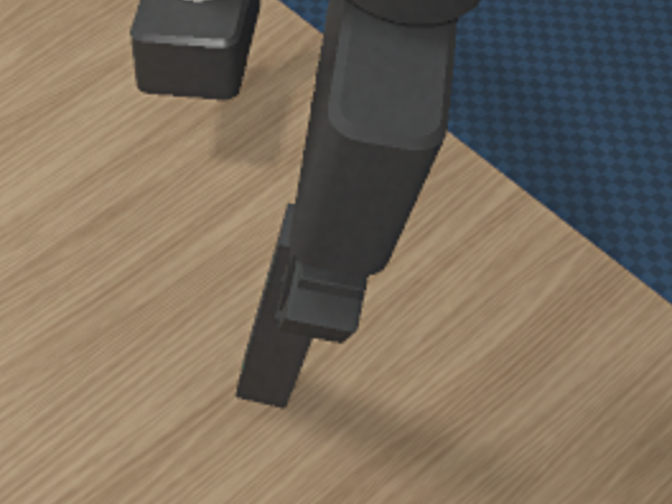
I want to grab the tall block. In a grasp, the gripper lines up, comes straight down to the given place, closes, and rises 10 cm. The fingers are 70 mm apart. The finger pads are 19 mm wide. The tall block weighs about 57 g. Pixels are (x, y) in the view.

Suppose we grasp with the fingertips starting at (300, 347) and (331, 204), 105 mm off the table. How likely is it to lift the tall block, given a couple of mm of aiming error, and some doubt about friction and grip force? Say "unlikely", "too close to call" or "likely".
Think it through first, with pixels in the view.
Way in: clear.
The fingers overlap it by 23 mm from their tips.
Width at the pads: 20 mm
Once gripped, the pads press on it head-on.
Weight: about 57 g
Center of mass: (286, 317), 7 mm horizontally from the middle of where it's gripped
The pads can hold that.
Answer: likely
